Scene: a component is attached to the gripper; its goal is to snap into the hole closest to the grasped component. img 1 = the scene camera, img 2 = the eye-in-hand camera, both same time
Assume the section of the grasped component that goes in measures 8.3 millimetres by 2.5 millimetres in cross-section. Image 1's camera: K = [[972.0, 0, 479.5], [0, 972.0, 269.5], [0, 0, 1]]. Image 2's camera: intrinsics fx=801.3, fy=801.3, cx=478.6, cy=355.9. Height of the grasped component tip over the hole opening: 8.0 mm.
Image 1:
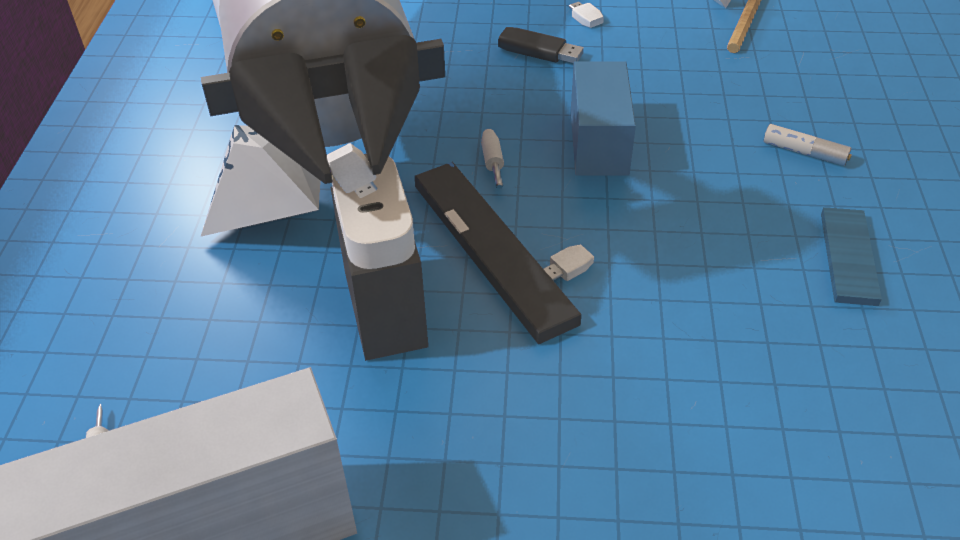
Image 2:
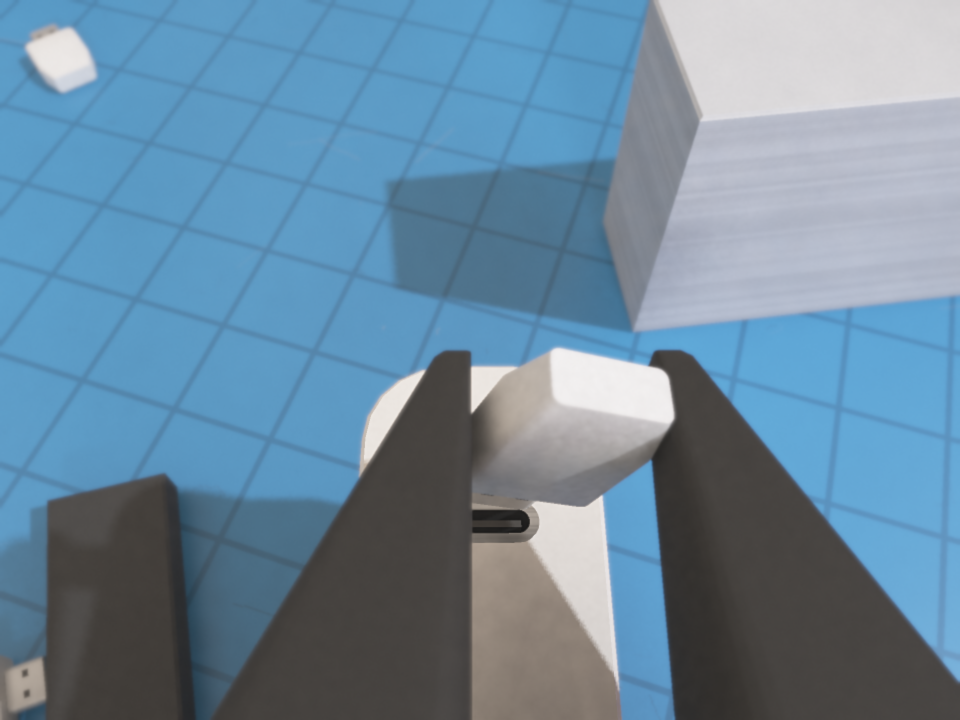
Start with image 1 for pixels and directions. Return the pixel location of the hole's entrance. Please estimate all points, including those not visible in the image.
(370, 207)
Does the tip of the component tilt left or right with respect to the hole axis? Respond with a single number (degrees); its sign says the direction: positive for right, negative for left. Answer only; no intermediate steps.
21
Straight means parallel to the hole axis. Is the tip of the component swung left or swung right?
It's swung right.
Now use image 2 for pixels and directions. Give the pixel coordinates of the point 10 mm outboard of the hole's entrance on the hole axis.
(493, 488)
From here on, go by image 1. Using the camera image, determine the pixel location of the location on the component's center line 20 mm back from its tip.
(345, 160)
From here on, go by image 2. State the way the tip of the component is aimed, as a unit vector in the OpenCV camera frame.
[-0.37, 0.49, 0.79]
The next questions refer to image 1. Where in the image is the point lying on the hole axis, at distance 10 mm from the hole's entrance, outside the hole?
(368, 188)
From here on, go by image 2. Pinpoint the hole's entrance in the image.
(491, 521)
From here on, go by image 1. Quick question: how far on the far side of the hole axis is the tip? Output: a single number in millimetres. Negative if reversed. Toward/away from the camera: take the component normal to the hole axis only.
0.0
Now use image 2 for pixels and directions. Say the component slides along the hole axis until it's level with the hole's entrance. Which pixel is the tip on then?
(492, 521)
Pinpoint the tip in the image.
(493, 495)
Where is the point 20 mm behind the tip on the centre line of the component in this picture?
(586, 410)
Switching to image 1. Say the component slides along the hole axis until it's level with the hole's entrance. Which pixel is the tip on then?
(370, 207)
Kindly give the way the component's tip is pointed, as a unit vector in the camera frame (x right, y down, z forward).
[0.36, 0.56, 0.74]
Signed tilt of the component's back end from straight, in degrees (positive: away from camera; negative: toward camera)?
-3°
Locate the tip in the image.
(368, 192)
